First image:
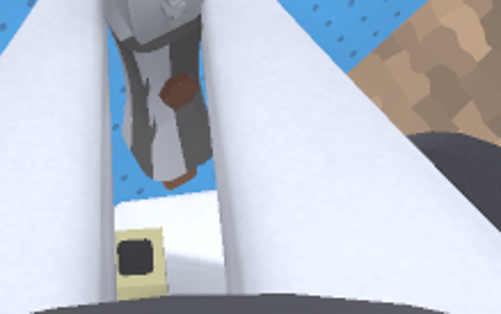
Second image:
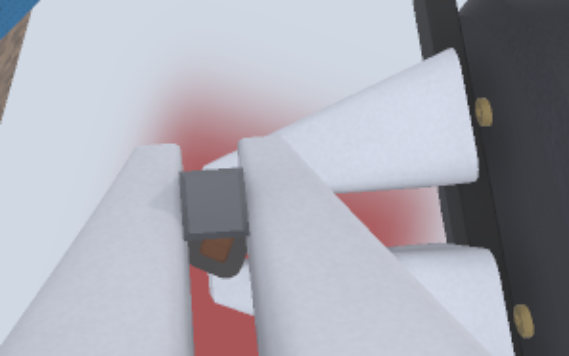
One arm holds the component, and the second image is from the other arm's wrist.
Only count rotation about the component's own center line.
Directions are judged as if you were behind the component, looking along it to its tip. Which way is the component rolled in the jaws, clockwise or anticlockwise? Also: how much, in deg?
25° anticlockwise
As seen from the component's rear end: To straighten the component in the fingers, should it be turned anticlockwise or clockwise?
clockwise
